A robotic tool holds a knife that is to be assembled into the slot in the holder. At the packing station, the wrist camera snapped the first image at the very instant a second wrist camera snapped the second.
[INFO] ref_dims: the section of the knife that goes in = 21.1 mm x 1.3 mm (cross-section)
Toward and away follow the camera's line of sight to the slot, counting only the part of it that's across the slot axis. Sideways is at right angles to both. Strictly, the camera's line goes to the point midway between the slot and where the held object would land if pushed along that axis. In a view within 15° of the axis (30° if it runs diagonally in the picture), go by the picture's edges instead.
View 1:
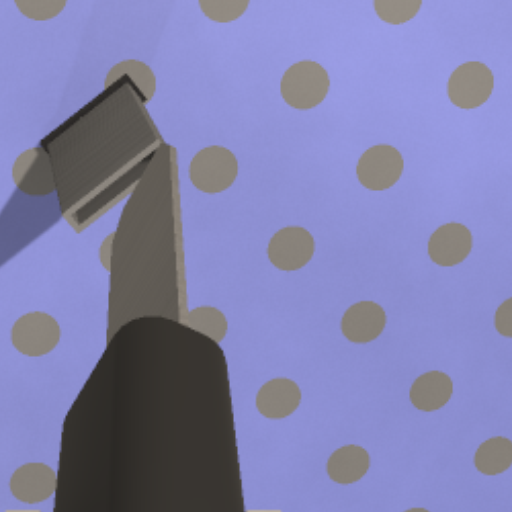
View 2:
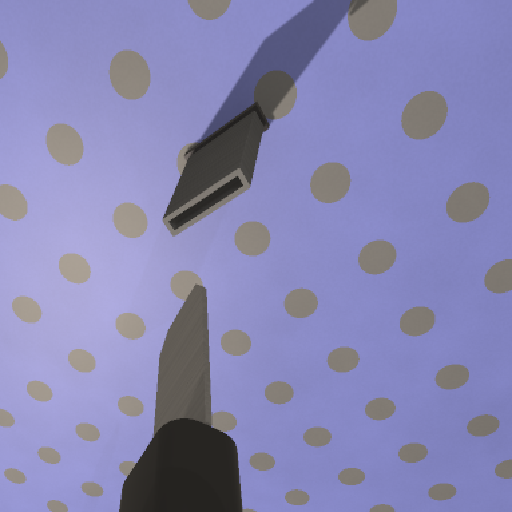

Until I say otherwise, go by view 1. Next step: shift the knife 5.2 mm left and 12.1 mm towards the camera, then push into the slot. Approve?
No. That move goes the wrong way. Swing the knife's back end 10 deg right and 2 deg towards the camera, pivoting on its tip. Roll it 26 deg clockwise, as seen from its back end. Shift the knife 5.2 mm left and 12.1 mm away from the camera. Then slide it straight in.
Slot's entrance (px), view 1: [117, 186]
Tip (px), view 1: [143, 176]
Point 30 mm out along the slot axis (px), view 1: [139, 244]
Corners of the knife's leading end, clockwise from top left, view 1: [161, 142], [164, 143], [126, 209], [123, 208]
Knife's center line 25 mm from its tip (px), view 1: [143, 247]
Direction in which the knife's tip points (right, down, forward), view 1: [0.00, -0.37, 0.93]
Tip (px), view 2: [182, 308]
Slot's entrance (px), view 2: [204, 204]
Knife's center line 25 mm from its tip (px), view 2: [181, 360]
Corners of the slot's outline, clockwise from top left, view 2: [168, 221], [237, 175], [243, 185], [174, 230]
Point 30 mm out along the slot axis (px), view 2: [186, 258]
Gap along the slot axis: 30.6 mm
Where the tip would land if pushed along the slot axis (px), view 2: [200, 250]
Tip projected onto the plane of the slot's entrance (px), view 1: [120, 125]
